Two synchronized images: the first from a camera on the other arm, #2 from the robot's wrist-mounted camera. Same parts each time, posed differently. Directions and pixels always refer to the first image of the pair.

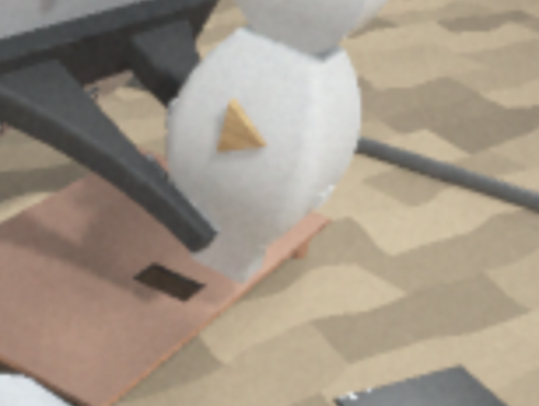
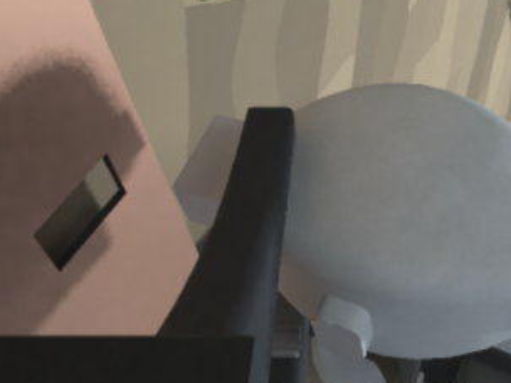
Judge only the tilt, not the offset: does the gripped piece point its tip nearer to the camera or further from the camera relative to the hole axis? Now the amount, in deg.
3° further

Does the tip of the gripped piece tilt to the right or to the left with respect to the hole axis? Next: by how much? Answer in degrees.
6° left

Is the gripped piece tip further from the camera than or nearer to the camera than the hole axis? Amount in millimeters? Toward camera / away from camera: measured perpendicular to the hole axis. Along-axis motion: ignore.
7 mm nearer

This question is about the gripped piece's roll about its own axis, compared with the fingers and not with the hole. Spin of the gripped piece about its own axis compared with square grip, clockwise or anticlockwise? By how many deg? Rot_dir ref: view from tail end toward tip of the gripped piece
7° anticlockwise
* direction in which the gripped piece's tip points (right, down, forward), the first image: [-0.14, 0.74, 0.66]

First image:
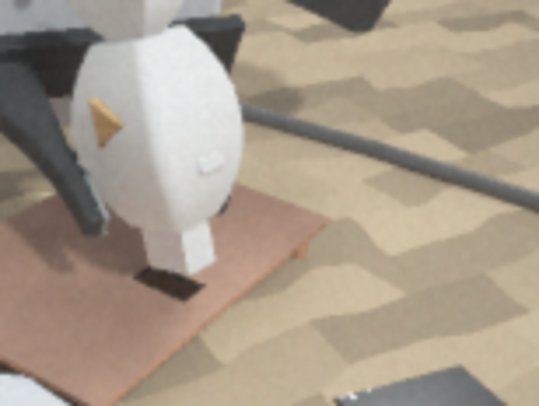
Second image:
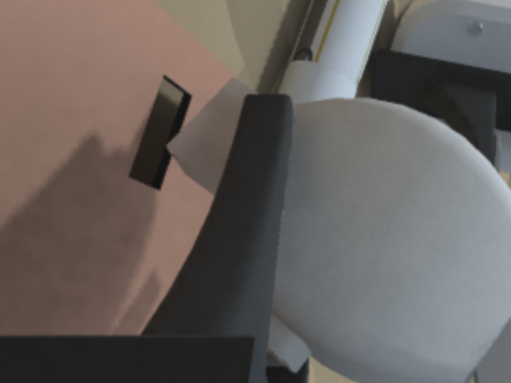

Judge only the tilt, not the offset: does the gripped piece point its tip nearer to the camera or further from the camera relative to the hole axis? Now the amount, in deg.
11° nearer

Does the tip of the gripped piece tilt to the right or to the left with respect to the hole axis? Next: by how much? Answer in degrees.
17° right

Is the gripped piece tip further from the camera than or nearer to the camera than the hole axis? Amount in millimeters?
2 mm nearer

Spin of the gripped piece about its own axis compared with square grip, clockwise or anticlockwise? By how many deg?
15° anticlockwise
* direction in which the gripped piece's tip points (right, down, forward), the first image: [0.22, 0.88, 0.42]

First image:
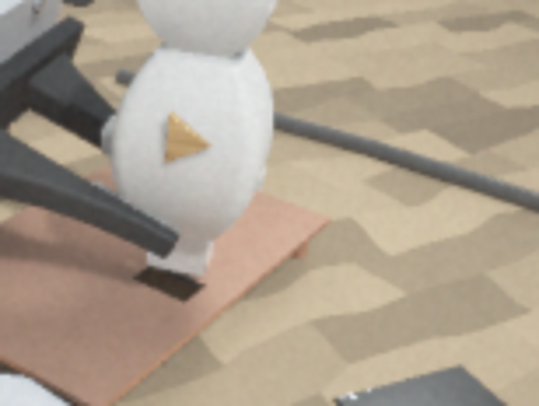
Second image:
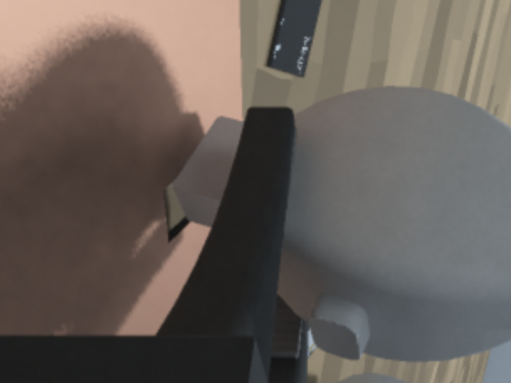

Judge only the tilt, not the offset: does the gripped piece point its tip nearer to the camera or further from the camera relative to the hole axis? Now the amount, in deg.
0°

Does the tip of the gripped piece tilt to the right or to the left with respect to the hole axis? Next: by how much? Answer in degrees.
0°

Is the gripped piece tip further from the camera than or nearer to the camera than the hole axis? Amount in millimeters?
6 mm further

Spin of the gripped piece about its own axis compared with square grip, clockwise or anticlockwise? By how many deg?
4° anticlockwise
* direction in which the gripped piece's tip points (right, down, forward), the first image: [-0.04, 0.79, 0.62]

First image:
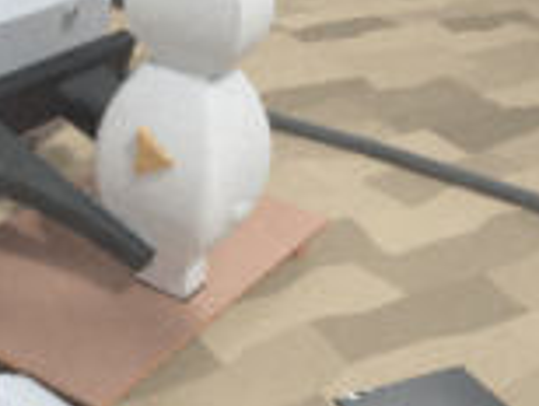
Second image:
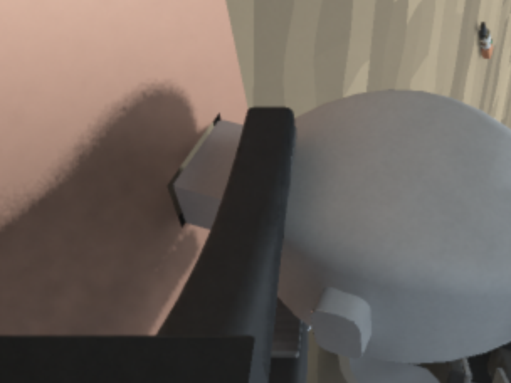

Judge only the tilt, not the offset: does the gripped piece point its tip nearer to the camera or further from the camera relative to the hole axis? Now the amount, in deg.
0°

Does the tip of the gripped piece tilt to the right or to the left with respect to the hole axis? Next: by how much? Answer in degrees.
0°

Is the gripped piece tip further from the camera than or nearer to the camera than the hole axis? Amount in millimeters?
0 mm

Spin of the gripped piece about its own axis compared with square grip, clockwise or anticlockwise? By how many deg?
0°
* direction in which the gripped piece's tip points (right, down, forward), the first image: [-0.04, 0.79, 0.62]
